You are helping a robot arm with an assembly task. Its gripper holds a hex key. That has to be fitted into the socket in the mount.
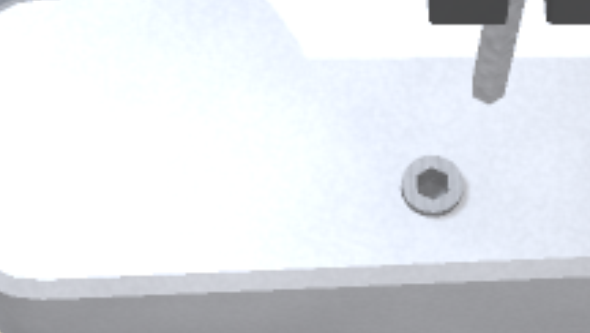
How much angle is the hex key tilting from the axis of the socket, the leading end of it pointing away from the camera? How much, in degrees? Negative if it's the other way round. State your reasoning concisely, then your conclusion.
Leading end at [487, 89]
10 mm back along its center line: [498, 37]
If it were straight, that would be at [497, 41]
The difference has a component of 3.8 px away from the camera
At about 10.21 px/mm, that's 3.8 / 10.21 = 0.4 mm
Its rear end leans asin(0.4 / 10) = 2° that way, so its leading end points toward the camera
=> -2
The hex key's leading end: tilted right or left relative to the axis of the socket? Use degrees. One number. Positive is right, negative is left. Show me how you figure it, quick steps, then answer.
Leading end at [487, 89]
10 mm back along its center line: [498, 37]
If it were straight, that would be at [497, 41]
The difference has a component of 0.5 px right
At about 11.47 px/mm, that's 0.5 / 11.47 = 0.0 mm
Its rear end leans asin(0.0 / 10) = 0° that way
=> 0
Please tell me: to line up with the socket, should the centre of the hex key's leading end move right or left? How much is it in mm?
Left, 3.9 mm
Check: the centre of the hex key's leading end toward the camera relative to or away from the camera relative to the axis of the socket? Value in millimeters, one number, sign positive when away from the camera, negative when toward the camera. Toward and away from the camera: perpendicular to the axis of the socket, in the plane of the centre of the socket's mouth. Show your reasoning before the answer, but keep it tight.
Leading end at [487, 89], socket at [432, 183]
Gap along the axis ≈ 36.4 mm
Pushed straight in, it lands at [460, 231]
Its miss has a component of 42.3 px toward the camera
Scale that way ≈ 8.38 px/mm
Offset = 42.3 / 8.38 = 5.0 mm
=> -5.0
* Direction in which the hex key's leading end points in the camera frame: [-0.03, 0.41, 0.91]
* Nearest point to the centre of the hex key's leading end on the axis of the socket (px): [454, 34]
